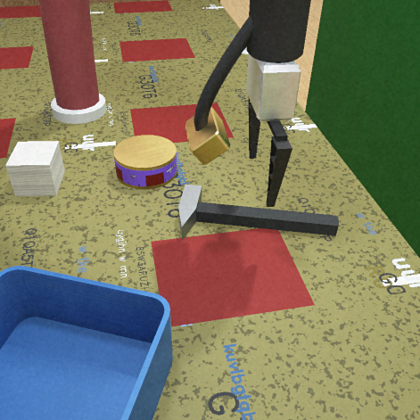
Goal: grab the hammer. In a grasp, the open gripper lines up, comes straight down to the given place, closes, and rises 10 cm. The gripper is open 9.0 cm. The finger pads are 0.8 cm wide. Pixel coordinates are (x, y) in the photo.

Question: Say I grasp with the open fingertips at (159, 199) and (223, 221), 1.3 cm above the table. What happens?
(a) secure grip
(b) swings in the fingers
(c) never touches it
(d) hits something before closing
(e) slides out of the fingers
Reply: a
